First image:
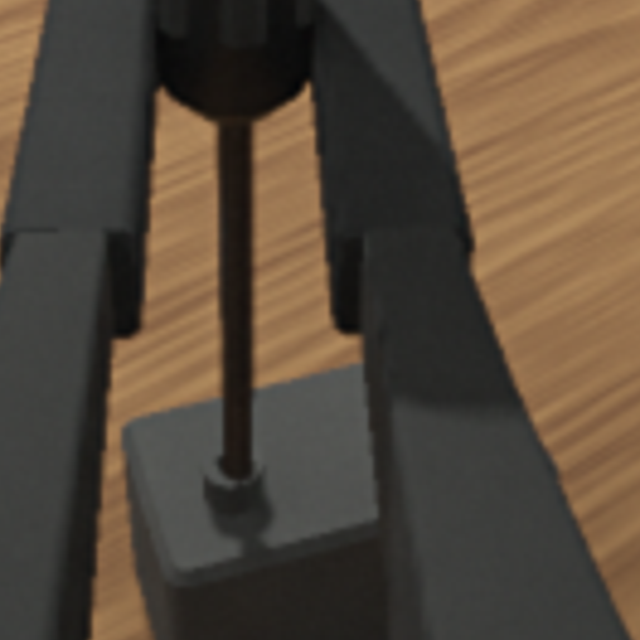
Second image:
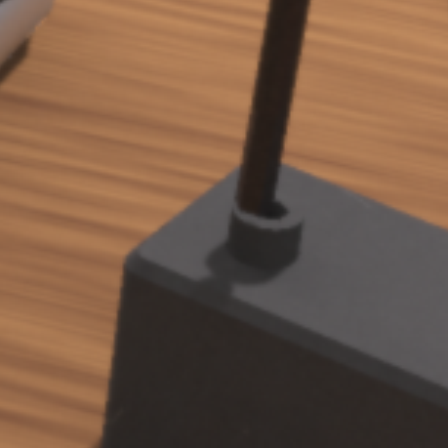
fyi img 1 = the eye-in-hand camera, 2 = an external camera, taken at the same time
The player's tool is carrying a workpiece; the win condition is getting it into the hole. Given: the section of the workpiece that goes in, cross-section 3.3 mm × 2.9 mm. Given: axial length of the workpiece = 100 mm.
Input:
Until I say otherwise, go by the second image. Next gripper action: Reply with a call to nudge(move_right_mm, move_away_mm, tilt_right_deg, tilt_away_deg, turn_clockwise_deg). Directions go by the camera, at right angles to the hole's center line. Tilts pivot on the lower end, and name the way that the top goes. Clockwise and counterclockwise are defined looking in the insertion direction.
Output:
nudge(1.3, 2.5, -2, 1, -16)
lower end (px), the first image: (238, 471)
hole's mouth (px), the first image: (232, 462)
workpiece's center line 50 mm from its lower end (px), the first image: (234, 35)
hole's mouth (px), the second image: (268, 209)
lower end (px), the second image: (253, 206)
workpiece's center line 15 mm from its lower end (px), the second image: (280, 53)
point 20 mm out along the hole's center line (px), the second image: (298, 2)
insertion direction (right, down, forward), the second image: [-0.07, 0.87, 0.48]
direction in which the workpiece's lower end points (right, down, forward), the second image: [-0.10, 0.86, 0.50]
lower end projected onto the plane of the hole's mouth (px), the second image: (250, 222)
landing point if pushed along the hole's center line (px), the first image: (239, 483)
